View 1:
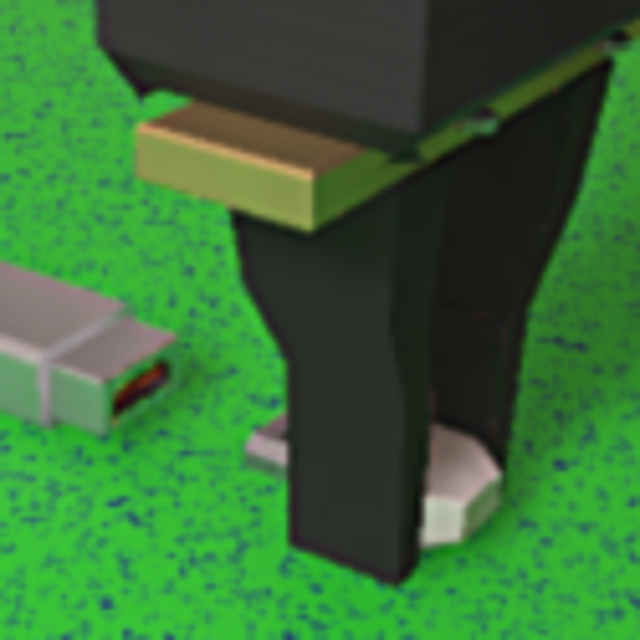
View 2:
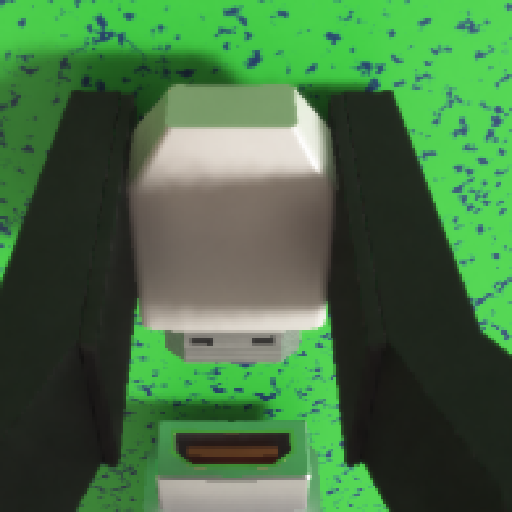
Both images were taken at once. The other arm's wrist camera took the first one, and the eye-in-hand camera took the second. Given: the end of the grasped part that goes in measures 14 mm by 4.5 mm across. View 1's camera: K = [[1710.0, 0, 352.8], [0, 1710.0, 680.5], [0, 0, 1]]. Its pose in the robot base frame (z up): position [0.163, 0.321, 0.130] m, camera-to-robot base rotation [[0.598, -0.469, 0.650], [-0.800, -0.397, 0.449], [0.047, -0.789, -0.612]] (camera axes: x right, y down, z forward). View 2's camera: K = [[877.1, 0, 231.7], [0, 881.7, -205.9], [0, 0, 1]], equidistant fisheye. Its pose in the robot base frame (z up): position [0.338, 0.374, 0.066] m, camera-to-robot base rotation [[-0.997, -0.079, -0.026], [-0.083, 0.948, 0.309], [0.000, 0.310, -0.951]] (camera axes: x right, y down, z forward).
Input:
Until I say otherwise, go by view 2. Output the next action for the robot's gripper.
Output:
It's lined up and straight, so guide it straight in.
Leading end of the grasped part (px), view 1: [271, 432]
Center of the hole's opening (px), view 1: [143, 385]
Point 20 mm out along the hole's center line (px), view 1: [254, 426]
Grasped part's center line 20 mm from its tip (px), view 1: [391, 475]
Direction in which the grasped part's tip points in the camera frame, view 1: [-0.85, -0.35, 0.40]
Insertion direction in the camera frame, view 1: [-0.85, -0.36, 0.39]
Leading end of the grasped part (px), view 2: [232, 347]
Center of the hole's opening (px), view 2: [232, 448]
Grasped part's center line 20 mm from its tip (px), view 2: [232, 223]
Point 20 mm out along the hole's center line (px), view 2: [232, 362]
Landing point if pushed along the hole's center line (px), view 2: [232, 448]
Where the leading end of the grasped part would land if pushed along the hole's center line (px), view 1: [143, 386]
